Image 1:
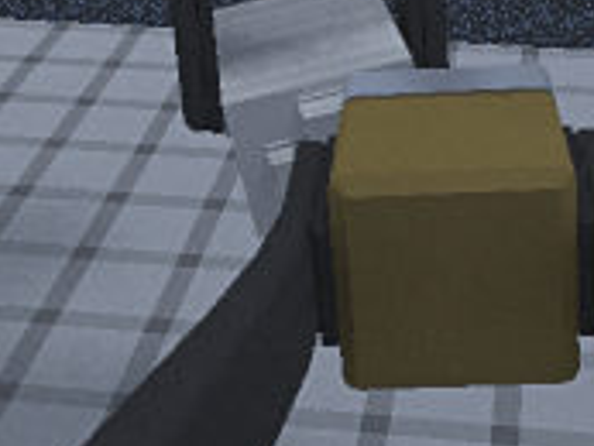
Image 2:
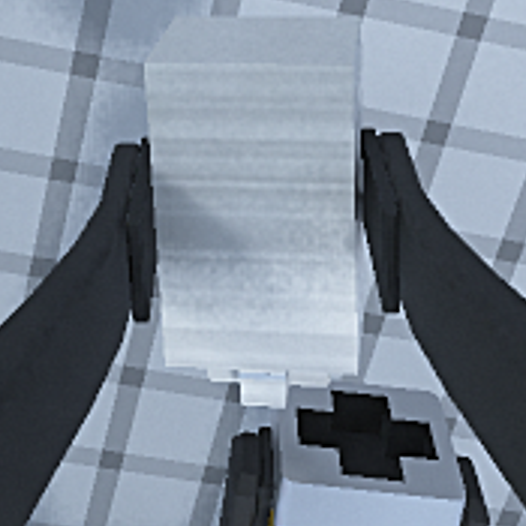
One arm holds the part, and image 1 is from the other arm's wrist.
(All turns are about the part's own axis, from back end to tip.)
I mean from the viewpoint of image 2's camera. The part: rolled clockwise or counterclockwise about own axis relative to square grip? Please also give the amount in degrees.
8° clockwise
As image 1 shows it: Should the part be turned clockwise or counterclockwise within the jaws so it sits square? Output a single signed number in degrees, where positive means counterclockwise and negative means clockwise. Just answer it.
-8
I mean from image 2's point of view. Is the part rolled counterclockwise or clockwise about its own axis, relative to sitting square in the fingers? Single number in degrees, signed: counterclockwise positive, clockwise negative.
-8
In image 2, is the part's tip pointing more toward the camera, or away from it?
Away
